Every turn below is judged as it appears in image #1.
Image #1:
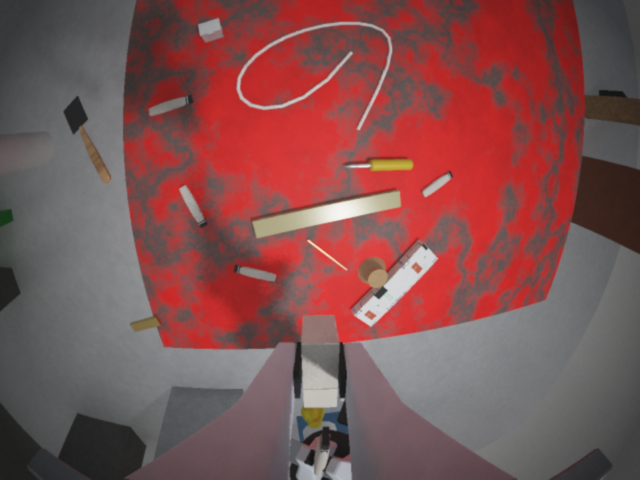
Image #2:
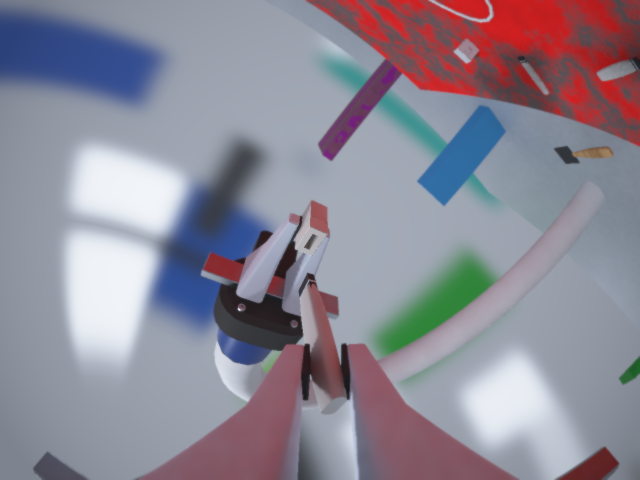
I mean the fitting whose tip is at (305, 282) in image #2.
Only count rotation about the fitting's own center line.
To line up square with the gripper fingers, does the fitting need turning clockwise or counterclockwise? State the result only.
Clockwise
